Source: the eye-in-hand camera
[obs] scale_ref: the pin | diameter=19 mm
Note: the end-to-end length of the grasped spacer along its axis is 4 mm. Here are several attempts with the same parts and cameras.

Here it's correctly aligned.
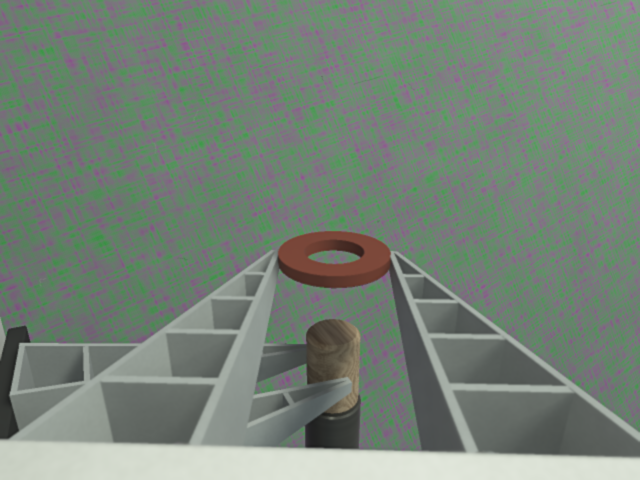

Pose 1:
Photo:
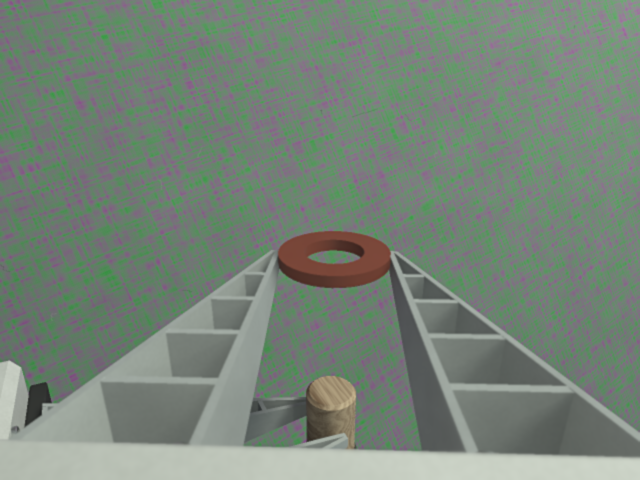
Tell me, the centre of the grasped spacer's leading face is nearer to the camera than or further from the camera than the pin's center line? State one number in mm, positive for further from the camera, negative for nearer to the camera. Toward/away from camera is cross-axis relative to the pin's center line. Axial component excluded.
-3
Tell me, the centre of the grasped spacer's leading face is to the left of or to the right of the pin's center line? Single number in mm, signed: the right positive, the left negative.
1
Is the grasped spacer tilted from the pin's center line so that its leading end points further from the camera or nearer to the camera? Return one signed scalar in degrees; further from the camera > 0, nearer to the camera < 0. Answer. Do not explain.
0
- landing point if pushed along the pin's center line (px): x=332, y=395
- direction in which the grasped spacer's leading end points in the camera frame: [0.01, 0.93, 0.37]
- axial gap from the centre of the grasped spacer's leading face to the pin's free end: 54 mm

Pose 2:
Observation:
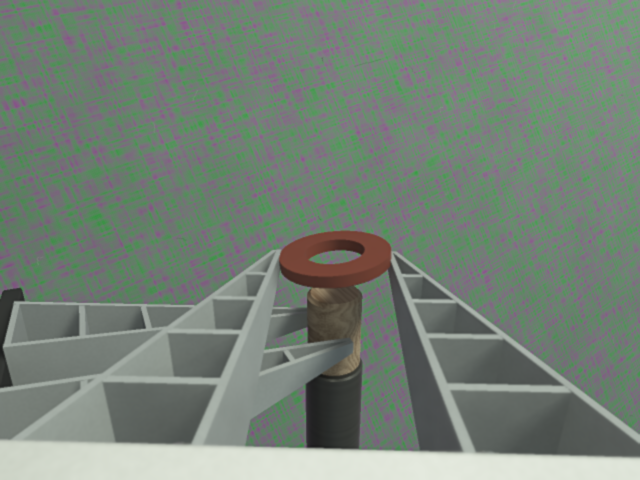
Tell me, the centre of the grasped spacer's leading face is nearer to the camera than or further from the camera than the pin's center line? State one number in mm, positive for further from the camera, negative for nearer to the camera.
-2
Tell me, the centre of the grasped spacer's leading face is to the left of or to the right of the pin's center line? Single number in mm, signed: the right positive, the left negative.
0
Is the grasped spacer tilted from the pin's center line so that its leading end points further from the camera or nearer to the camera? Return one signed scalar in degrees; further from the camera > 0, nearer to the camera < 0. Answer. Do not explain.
0
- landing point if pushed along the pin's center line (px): x=335, y=295
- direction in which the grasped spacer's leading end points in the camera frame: [0.10, 0.92, 0.37]
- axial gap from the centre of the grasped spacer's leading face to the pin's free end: 12 mm

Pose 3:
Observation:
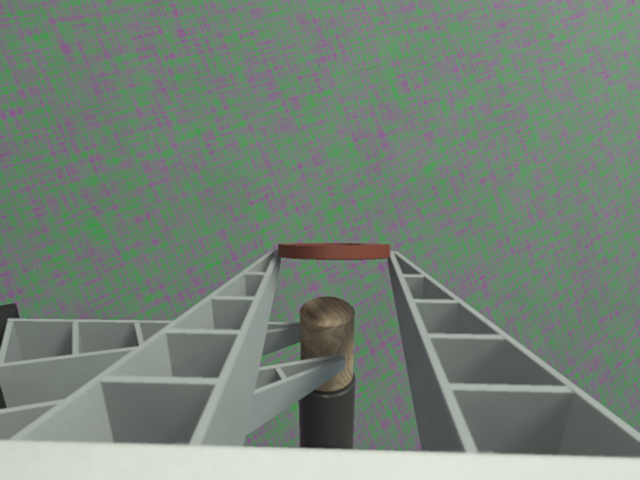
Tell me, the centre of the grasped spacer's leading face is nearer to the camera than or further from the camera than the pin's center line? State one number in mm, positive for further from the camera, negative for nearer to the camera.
0
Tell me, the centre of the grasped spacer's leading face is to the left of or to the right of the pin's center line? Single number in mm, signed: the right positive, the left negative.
2
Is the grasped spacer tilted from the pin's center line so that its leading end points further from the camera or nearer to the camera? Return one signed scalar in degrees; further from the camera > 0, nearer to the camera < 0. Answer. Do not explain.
-21
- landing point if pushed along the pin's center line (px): x=333, y=308
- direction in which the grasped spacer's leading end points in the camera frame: [0.00, 1.00, 0.01]
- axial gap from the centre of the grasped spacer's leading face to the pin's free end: 19 mm

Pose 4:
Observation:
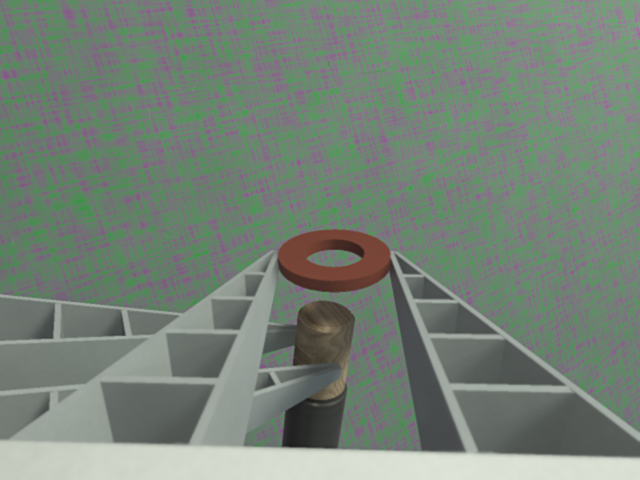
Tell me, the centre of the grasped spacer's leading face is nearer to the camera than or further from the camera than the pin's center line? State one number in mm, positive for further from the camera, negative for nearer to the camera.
6
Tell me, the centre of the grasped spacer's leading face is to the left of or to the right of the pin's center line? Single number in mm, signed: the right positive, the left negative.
0
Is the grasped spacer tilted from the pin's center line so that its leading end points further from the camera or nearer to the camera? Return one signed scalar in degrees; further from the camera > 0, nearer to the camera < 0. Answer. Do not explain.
4
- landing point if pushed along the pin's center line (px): x=328, y=304
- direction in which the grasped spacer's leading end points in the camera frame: [0.02, 0.90, 0.43]
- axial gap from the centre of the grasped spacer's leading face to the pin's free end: 15 mm

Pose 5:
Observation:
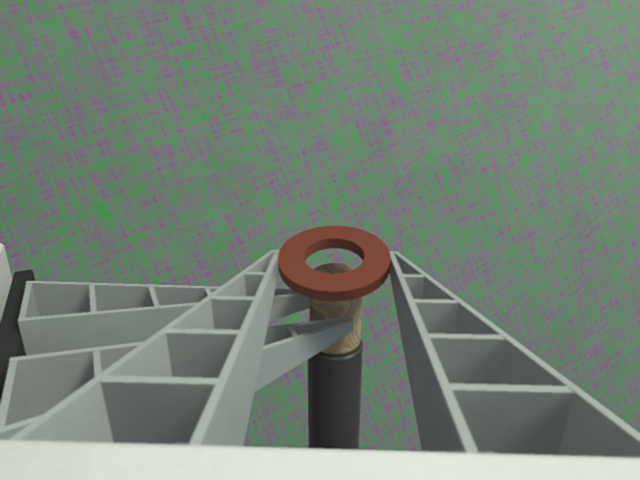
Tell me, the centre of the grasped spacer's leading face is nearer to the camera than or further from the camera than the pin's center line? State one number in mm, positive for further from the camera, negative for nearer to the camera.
-9
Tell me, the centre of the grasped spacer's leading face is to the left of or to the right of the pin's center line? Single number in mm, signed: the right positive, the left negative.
-1
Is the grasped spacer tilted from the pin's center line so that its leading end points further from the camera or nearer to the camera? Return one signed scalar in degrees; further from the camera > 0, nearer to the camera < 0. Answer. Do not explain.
12
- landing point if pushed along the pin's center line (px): x=333, y=285
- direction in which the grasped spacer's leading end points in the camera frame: [0.03, 0.83, 0.55]
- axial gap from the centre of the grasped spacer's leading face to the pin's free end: 7 mm

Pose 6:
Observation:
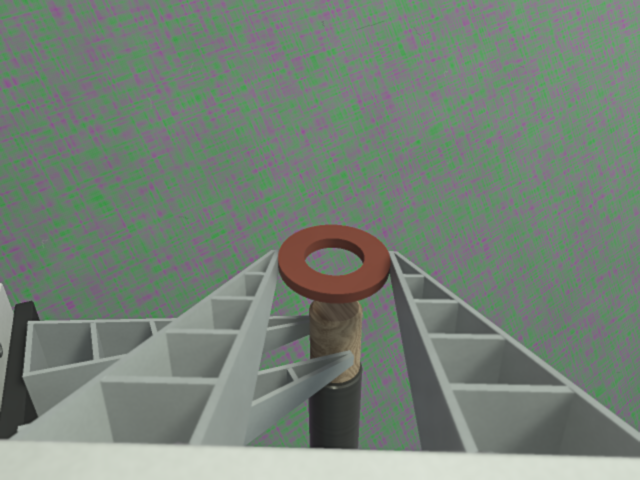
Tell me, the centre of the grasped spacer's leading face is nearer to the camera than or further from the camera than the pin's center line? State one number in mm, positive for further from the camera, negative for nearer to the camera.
-3
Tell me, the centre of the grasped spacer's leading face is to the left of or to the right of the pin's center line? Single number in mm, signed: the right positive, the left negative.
-1
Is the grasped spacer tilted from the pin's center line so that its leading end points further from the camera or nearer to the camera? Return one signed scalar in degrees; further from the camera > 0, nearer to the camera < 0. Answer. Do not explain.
6
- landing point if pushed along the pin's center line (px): x=333, y=311
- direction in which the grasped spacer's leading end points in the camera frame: [-0.02, 0.81, 0.58]
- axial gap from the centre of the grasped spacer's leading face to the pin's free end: 19 mm

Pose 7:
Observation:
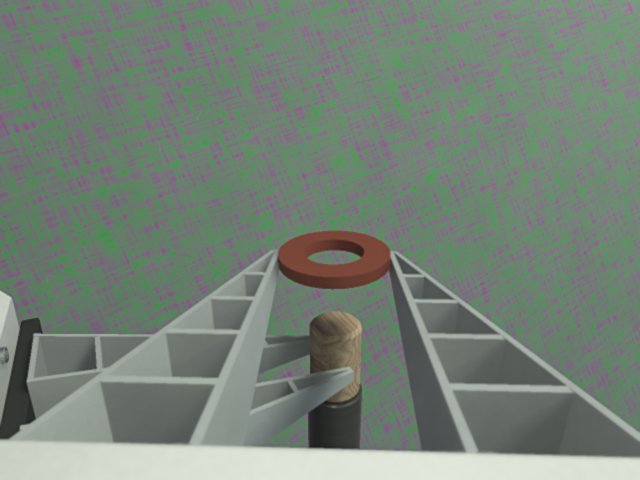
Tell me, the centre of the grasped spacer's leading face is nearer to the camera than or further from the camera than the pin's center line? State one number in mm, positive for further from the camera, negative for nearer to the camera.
-6
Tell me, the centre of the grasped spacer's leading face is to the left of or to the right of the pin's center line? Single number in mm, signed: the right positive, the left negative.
-1
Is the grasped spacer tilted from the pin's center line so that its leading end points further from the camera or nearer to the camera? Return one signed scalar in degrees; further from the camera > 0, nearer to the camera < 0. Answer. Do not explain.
1
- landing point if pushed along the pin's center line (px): x=333, y=332
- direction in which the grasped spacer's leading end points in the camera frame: [0.02, 0.92, 0.39]
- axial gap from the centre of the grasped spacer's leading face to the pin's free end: 27 mm
